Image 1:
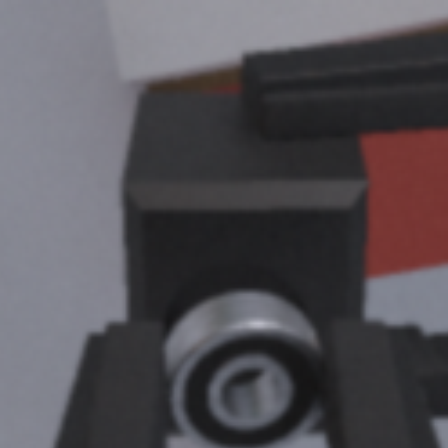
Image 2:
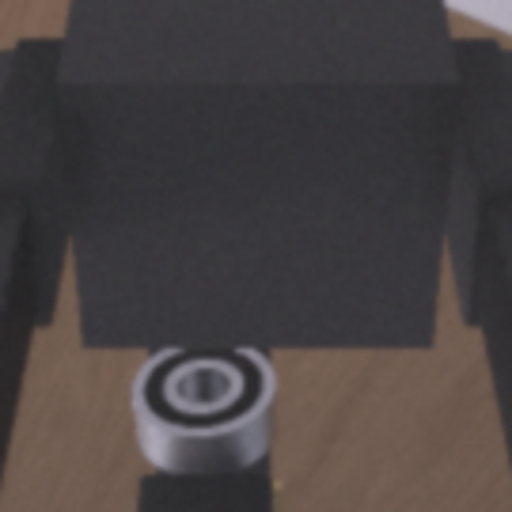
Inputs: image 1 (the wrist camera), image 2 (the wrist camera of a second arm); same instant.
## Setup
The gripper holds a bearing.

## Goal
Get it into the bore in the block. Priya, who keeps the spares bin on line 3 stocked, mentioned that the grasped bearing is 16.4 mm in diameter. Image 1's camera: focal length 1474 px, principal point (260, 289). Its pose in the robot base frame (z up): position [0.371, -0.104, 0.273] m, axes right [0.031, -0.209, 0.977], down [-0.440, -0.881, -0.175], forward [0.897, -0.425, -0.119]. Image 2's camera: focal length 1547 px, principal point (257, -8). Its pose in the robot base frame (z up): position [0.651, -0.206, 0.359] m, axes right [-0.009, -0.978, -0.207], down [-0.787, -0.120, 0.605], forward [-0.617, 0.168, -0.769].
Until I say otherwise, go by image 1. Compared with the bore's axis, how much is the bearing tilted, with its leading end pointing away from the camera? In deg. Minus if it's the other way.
-4
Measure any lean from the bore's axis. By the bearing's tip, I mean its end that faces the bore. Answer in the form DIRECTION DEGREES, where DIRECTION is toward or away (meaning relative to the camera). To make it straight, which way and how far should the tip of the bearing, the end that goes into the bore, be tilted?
away 4
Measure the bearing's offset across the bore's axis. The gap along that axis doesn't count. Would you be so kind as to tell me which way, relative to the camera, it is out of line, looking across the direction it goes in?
Toward the camera
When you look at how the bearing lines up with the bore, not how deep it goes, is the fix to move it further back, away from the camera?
Yes
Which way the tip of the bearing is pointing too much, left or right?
It points too much to the left.
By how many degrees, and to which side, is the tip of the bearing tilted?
9° to the left
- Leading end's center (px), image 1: (240, 361)
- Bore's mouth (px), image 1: (235, 327)
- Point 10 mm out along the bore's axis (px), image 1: (235, 367)
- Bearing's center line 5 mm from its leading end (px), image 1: (248, 386)
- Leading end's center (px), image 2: (203, 385)
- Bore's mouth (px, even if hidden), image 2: (262, 251)
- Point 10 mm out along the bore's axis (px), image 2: (262, 316)
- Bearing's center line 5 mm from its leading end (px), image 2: (207, 419)
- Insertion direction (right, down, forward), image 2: [0.00, -0.81, -0.58]
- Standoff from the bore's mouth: 20.9 mm
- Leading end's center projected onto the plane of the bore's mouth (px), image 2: (199, 255)
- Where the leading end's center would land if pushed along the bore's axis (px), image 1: (240, 276)
